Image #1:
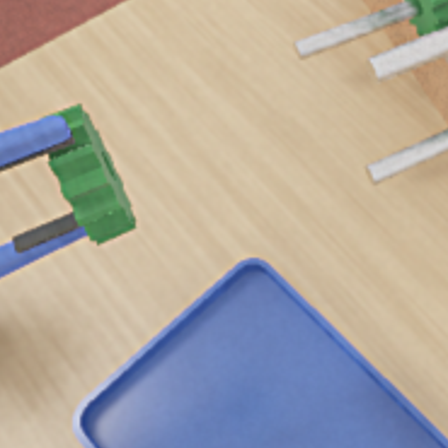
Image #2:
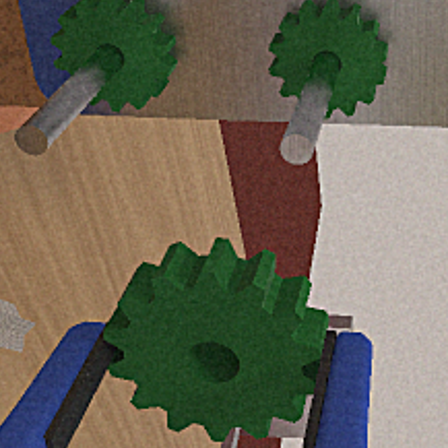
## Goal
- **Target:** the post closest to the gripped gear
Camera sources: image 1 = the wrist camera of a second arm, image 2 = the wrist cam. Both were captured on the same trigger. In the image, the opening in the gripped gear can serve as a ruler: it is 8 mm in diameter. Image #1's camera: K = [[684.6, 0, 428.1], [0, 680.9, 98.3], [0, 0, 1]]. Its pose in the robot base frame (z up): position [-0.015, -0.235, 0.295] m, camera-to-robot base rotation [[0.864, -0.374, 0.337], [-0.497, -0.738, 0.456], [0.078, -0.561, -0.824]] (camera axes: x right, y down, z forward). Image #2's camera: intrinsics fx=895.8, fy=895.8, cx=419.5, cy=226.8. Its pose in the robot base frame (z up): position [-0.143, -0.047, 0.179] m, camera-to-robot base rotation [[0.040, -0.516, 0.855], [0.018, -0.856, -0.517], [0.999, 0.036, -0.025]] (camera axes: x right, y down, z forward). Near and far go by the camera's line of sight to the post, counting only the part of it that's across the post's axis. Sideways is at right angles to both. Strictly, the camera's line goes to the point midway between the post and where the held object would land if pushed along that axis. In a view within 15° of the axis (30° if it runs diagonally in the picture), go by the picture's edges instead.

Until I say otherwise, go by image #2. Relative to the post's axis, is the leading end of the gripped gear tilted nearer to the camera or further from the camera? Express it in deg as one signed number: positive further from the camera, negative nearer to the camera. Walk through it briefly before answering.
If it were straight, the gripped gear would be seen about 40° from end-on
It's seen about 41° from end-on
Its rear end leans 41 - 40 = 1° further from the camera, so its leading end points nearer to the camera
=> -1
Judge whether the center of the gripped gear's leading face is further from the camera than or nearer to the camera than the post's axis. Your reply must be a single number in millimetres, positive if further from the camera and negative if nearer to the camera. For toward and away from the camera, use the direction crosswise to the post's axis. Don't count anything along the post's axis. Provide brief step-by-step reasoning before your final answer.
Image #2: leading end at [226, 325], post at [296, 149]
Image #1: leading end at [108, 166], post at [371, 71]
Let g be the gap along the axis, d the offset away from image #2's camera, and s the offset to the right in image #2
s ≈ -1.1 mm
In image #2 it looks 29.8 mm out along the axis: 0.47 g + 0.88 d = 29.8
In image #1 it looks 66.5 mm out along the axis: 0.96 g - 0.06 d - 0.27 s = 66.5
Solving: g = 68.8 mm, d = -2.9 mm
=> -2.9
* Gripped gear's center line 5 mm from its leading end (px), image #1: [87, 174]
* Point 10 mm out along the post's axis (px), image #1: [338, 85]
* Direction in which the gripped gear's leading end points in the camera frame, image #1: [0.86, -0.39, 0.34]
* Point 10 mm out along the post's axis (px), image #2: [289, 170]
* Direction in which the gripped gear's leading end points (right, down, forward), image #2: [0.05, -0.53, 0.85]
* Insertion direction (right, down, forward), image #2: [0.04, -0.52, 0.86]
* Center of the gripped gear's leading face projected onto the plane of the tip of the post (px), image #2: [295, 137]
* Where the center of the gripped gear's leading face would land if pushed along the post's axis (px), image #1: [366, 63]
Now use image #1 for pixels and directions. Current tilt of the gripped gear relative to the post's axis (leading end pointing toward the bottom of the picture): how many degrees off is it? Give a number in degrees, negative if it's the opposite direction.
-1
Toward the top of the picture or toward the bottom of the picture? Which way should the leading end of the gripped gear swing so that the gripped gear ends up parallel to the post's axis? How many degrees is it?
1 deg down
